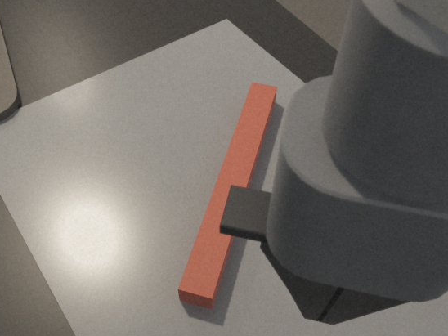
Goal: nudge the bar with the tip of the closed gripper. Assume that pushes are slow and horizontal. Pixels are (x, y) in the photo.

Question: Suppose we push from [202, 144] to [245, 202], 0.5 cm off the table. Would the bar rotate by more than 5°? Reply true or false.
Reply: false
